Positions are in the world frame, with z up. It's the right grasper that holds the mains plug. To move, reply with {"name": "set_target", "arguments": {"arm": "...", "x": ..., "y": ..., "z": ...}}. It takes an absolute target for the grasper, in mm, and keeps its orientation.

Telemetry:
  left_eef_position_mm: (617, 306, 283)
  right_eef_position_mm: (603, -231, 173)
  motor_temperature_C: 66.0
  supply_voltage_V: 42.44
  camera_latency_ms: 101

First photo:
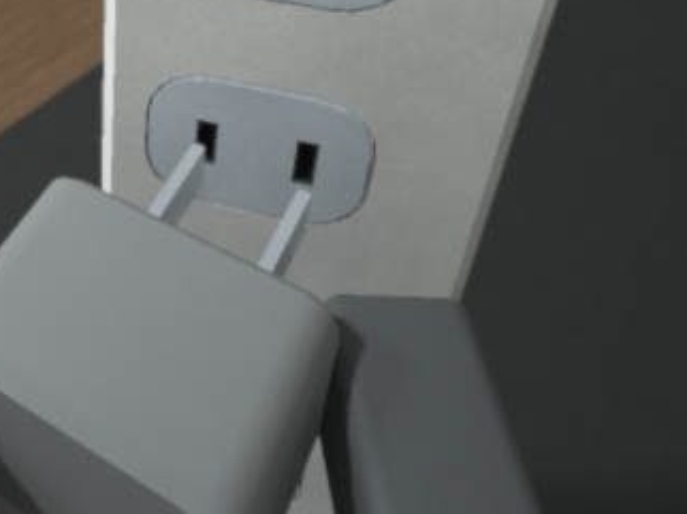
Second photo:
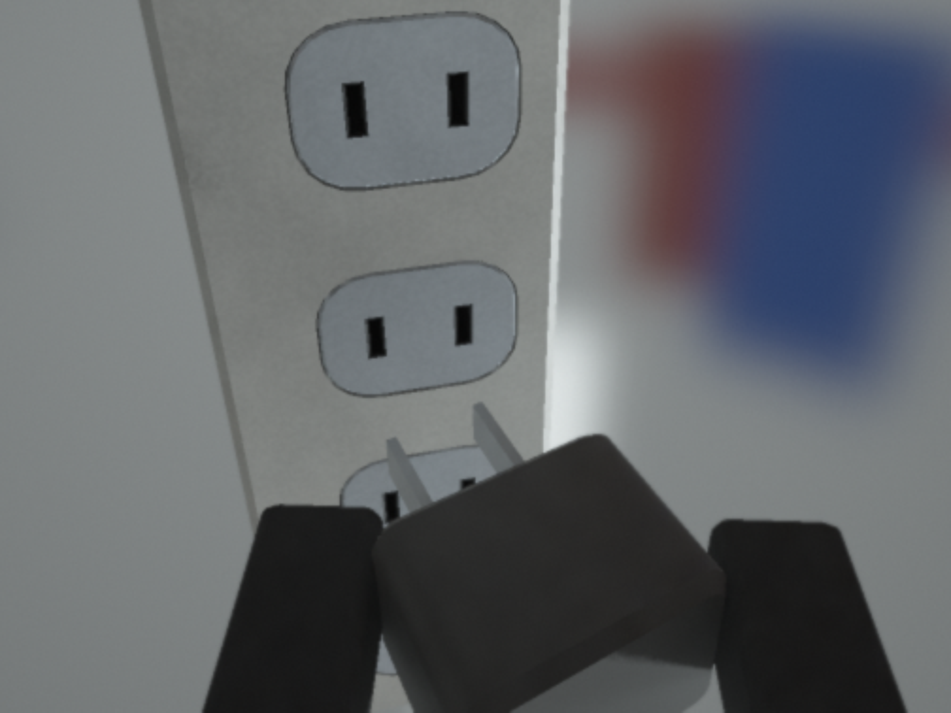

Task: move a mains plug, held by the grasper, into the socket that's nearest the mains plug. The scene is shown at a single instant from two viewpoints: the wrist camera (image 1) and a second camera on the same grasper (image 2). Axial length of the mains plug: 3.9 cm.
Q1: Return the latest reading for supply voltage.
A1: 42.44 V

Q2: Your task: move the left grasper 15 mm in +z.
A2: {"name": "set_target", "arguments": {"arm": "left", "x": 617, "y": 306, "z": 298}}
